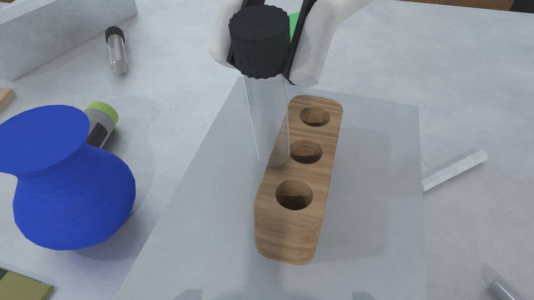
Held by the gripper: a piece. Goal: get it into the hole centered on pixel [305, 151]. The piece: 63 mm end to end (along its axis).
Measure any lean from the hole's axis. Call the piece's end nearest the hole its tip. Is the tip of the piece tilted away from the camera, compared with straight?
Yes
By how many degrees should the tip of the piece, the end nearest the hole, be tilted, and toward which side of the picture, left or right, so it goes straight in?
5° to the left
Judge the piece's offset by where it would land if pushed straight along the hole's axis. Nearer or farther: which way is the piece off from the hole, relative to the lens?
Nearer
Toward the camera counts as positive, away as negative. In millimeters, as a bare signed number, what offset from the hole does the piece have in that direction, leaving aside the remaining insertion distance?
5.9
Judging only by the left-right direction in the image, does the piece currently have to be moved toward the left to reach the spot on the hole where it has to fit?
No
